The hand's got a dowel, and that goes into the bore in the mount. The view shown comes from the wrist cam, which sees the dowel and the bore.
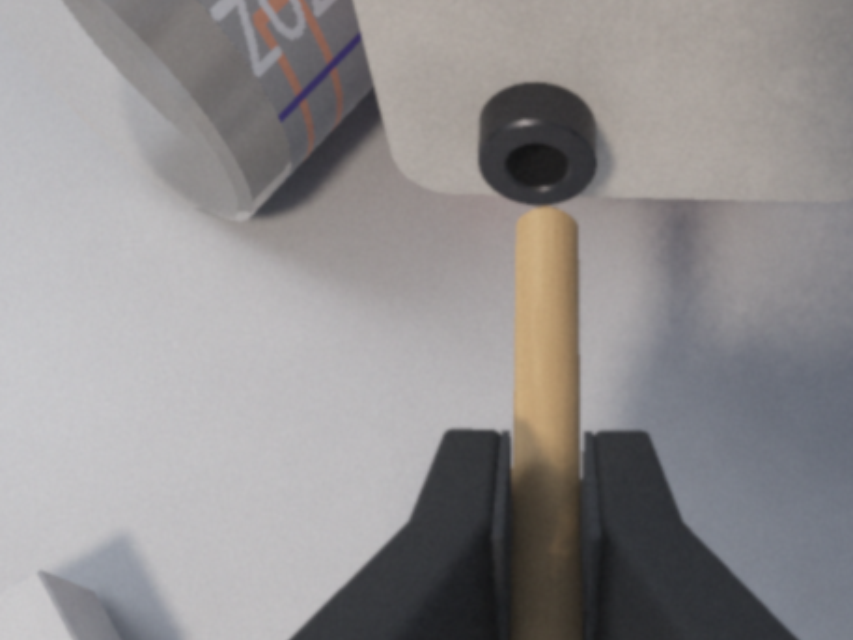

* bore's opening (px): [537, 167]
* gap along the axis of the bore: 10.3 mm
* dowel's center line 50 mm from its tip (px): [546, 563]
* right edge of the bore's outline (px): [568, 168]
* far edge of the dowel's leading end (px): [547, 233]
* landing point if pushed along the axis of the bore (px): [547, 158]
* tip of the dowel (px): [547, 220]
